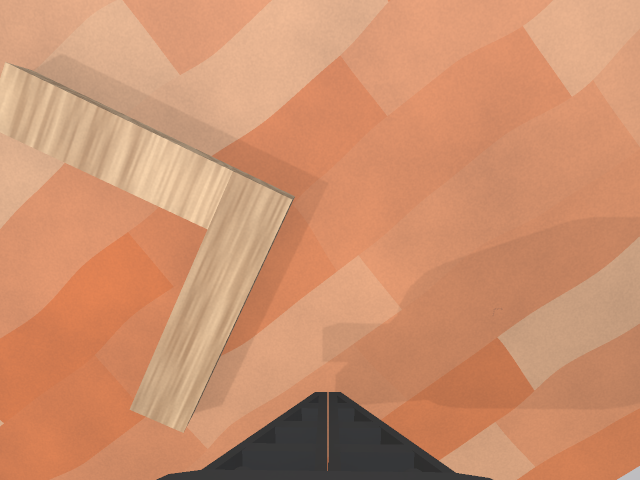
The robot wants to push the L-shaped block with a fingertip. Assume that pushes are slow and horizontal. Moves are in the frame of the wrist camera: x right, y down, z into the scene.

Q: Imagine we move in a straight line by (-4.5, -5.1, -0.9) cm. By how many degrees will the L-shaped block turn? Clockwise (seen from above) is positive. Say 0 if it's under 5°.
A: 0
